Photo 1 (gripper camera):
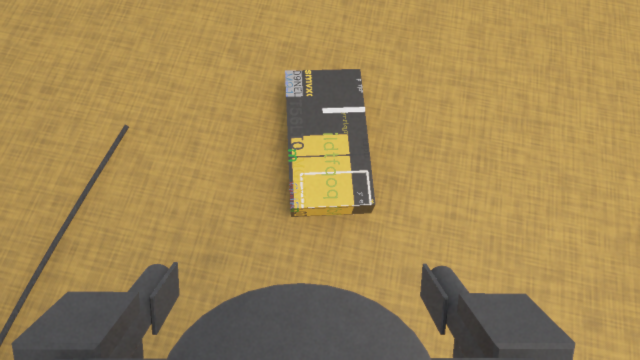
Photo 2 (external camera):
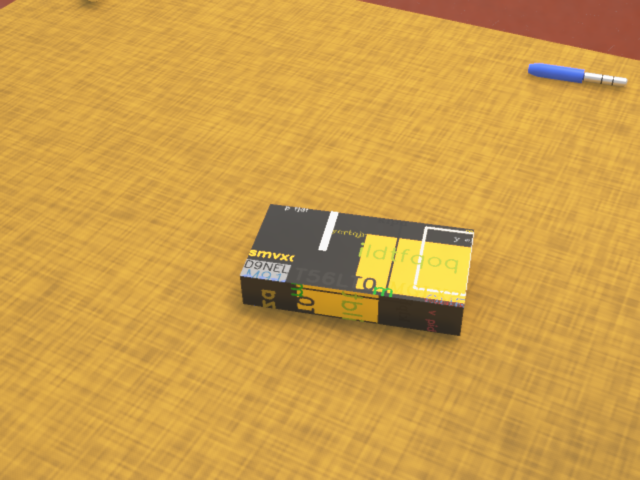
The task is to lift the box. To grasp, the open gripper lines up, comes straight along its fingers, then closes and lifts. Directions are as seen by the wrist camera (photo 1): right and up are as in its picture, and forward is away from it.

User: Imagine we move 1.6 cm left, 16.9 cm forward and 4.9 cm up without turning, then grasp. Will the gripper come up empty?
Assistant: Yes.

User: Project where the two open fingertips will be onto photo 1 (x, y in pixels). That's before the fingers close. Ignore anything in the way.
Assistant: (228, 162) and (348, 164)

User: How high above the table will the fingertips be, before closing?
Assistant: 0.9 cm

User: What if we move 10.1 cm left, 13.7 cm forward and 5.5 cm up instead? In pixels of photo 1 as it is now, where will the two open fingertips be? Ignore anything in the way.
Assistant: (92, 152) and (227, 154)

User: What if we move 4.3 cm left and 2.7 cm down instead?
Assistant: (61, 352) and (305, 352)
